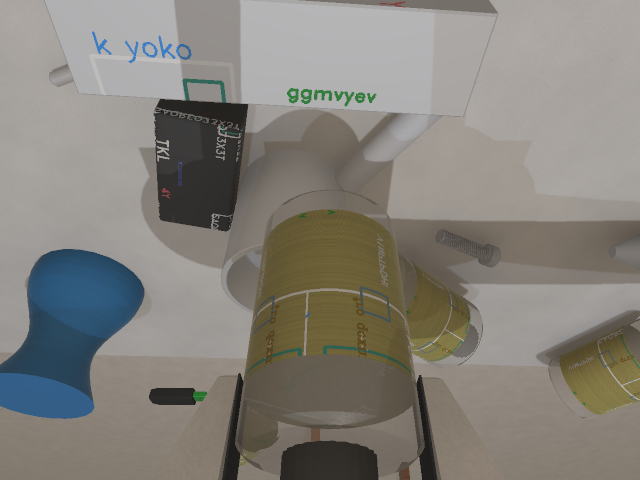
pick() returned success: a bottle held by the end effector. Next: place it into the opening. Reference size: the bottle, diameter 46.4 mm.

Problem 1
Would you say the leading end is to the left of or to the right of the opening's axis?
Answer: Right
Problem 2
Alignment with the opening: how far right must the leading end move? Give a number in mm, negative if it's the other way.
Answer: -16.4
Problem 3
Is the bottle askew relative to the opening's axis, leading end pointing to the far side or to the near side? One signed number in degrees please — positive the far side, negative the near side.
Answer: 0
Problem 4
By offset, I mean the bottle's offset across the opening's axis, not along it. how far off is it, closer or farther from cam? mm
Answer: closer, 33.6 mm
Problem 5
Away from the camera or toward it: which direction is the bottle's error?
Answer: Toward the camera.
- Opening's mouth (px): (284, 286)
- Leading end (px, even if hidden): (329, 235)
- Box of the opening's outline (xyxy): [226, 247, 342, 318]
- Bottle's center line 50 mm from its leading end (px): (329, 362)
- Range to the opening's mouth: 18.4 cm
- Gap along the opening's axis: 1.2 mm
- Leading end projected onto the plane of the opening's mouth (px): (329, 232)
